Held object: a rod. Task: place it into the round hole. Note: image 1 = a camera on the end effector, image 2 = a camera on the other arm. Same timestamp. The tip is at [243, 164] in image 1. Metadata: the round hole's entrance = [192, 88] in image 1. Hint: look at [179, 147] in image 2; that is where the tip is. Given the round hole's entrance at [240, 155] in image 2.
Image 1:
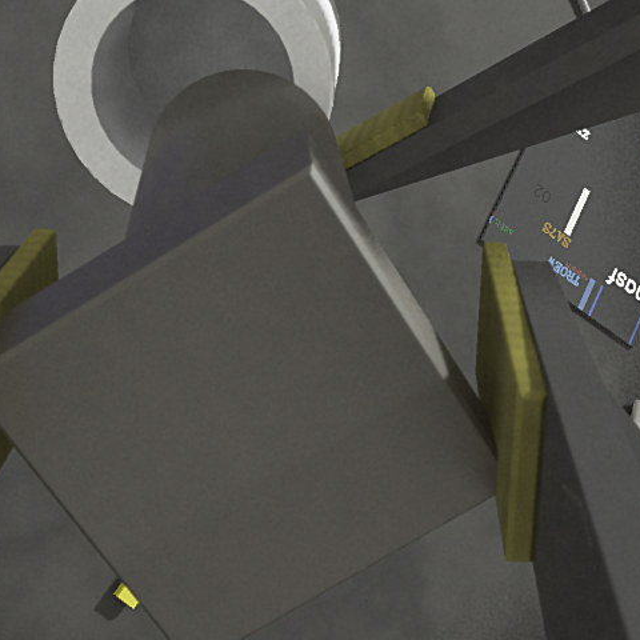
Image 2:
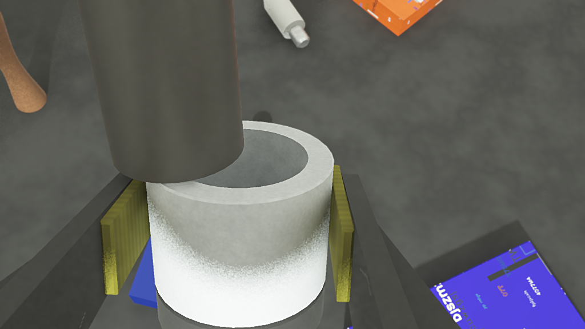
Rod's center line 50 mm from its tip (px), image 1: [245, 283]
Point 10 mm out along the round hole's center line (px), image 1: [182, 102]
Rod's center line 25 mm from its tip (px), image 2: [162, 32]
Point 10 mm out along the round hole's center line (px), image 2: [240, 111]
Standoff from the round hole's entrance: 0.0016 m
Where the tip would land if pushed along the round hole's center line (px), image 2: [179, 154]
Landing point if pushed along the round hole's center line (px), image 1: [244, 161]

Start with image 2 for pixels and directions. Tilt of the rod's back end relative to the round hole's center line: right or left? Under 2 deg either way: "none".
Left

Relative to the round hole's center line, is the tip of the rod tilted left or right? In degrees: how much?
Right, 4 deg

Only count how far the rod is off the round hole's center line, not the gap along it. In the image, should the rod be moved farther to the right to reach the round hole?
Yes

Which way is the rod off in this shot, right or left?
It's off to the left.

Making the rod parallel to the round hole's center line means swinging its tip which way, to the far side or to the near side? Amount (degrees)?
Near side, 4 deg

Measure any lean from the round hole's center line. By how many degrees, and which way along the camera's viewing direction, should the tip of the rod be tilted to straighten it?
4° toward the camera

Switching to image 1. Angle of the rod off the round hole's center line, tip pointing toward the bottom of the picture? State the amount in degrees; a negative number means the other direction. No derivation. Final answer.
0

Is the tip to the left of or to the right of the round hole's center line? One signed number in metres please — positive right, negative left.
+0.0073
